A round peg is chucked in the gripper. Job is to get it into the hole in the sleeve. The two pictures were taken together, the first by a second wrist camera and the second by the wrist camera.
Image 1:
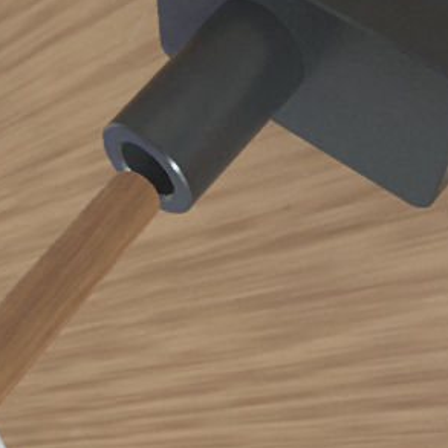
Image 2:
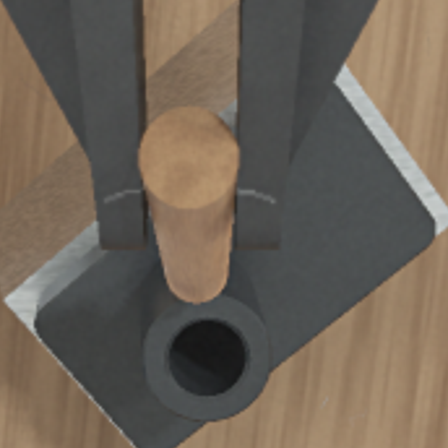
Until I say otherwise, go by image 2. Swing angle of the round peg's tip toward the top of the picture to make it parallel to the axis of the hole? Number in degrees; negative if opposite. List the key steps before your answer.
Tip at [196, 271]
50 mm back along its center line: [191, 196]
If it were straight, that would be at [222, 406]
The difference has a component of 200.1 px toward the top of the picture
At about 11.54 px/mm, that's 200.1 / 11.54 = 17.3 mm
Its tail end leans asin(17.3 / 50) = 20° that way, so its tip points toward the bottom of the picture
Final answer: 20

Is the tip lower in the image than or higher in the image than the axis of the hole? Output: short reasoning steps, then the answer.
Tip at [196, 271], hole at [207, 360]
Gap along the axis ≈ 9.2 mm
Pushed straight in, it lands at [193, 253]
Its miss has a component of 107.2 px toward the top of the picture
Scale that way ≈ 7.99 px/mm
Offset = 107.2 / 7.99 = 13.4 mm
Final answer: Higher

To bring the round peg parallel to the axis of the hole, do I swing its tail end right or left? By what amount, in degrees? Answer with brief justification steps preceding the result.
Tip at [196, 271]
50 mm back along its center line: [191, 196]
If it were straight, that would be at [222, 406]
The difference has a component of 30.7 px left
At about 11.57 px/mm, that's 30.7 / 11.57 = 2.7 mm
Its tail end leans asin(2.7 / 50) = 3° that way, so its tip points right
Final answer: Right, 3 degrees
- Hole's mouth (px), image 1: [145, 171]
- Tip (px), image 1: [134, 195]
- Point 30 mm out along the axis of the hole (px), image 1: [5, 322]
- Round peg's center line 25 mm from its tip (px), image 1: [26, 322]
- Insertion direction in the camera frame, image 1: [0.64, -0.74, 0.19]
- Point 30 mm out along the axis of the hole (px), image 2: [221, 439]
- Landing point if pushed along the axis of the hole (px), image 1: [180, 146]

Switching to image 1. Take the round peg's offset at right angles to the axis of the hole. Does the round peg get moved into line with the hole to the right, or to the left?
left

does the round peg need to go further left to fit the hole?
yes
